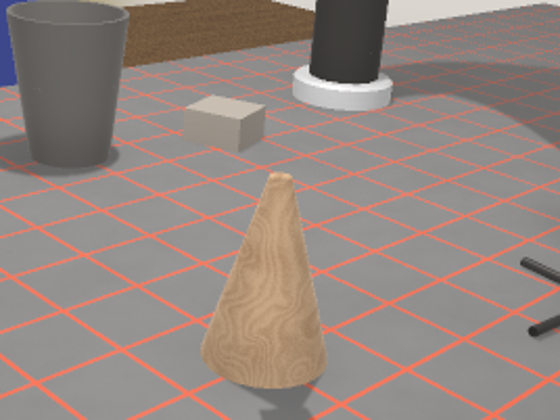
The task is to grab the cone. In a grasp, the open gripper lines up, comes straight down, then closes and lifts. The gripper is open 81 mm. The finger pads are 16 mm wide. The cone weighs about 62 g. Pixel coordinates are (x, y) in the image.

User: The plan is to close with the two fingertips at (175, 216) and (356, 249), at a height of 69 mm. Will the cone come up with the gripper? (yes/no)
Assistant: no
